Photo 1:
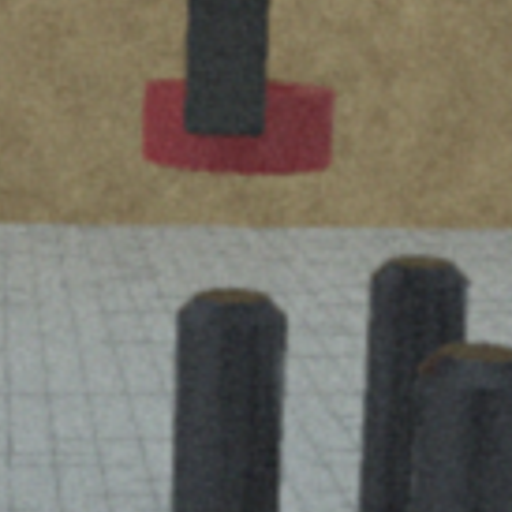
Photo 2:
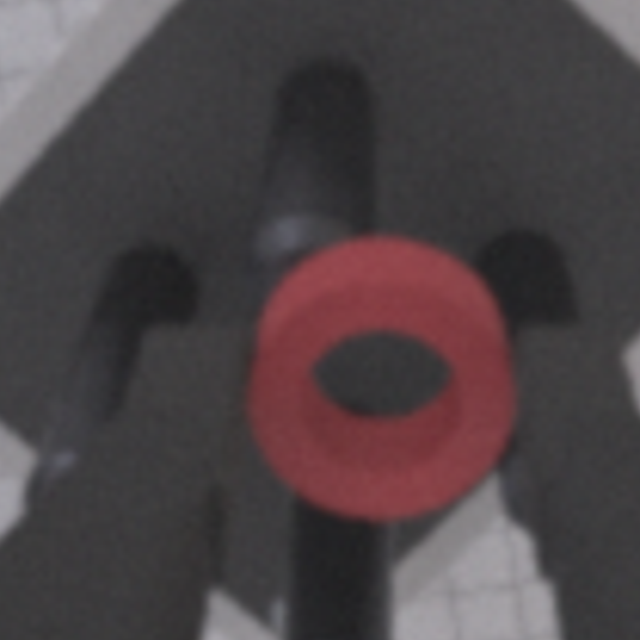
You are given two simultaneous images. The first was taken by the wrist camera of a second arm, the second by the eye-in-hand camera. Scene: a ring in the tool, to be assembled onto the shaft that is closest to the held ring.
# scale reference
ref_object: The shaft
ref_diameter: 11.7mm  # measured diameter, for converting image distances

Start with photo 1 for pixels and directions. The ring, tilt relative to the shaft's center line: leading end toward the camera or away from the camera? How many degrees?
toward, 0.1°
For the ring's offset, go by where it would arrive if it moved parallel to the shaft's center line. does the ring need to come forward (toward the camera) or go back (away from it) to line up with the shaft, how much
forward, 7 mm
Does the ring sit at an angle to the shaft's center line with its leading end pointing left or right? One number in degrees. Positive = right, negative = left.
-0.7
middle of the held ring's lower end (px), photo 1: (236, 162)
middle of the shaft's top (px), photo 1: (232, 295)
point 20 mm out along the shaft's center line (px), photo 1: (239, 100)
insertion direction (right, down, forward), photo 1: [-0.03, 0.97, 0.24]
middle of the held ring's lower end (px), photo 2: (381, 352)
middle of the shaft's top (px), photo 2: (306, 286)
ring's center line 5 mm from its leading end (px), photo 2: (381, 383)
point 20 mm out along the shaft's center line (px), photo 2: (295, 398)
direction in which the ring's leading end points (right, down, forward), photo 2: [0.00, -0.33, 0.95]
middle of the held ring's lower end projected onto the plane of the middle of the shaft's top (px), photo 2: (381, 284)
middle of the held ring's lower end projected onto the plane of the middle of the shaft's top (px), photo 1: (232, 282)
